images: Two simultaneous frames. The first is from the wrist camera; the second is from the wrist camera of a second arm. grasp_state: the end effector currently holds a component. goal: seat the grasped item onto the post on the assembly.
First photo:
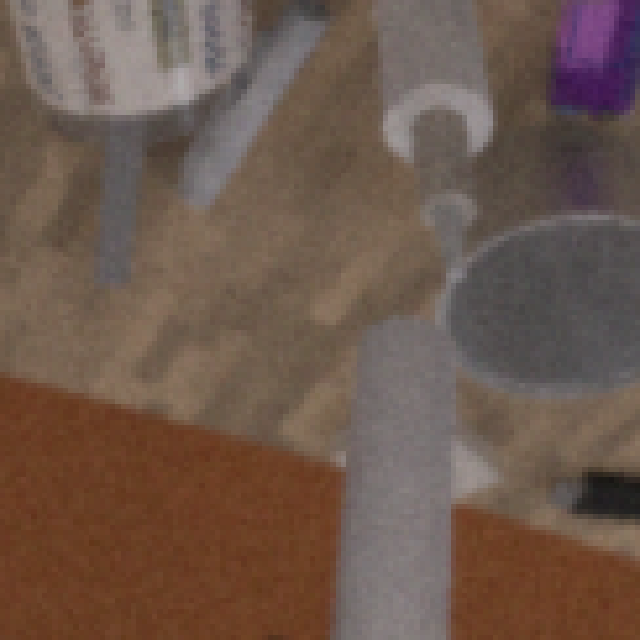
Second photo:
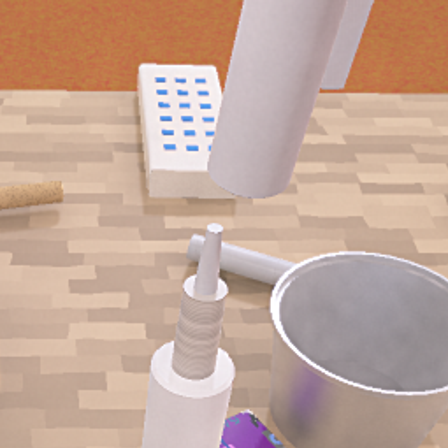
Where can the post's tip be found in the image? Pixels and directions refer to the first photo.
[455, 275]
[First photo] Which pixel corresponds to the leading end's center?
[407, 347]
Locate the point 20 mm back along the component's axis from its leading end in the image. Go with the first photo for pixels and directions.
[396, 521]
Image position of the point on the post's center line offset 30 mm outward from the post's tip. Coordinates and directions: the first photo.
[482, 517]
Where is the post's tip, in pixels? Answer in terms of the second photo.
[215, 227]
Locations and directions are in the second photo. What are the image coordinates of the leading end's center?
[248, 173]
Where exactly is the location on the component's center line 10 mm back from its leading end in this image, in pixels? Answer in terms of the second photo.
[269, 94]
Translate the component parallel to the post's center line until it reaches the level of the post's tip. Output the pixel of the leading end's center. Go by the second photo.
[233, 254]
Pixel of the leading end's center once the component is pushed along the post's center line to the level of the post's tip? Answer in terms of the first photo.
[401, 265]
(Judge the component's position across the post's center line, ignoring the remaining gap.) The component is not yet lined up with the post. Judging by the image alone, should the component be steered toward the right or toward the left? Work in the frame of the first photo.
Toward the right
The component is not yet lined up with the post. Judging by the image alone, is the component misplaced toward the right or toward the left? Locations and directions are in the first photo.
Toward the left
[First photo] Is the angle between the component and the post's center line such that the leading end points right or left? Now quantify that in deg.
6.0° right
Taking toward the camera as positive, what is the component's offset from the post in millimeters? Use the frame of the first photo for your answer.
2.2 mm
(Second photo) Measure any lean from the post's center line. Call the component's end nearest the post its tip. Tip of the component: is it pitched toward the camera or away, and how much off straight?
Away, 4.5°
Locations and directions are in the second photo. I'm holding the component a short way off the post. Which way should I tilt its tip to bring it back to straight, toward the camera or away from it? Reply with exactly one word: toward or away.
toward
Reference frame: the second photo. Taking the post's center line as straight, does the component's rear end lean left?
No
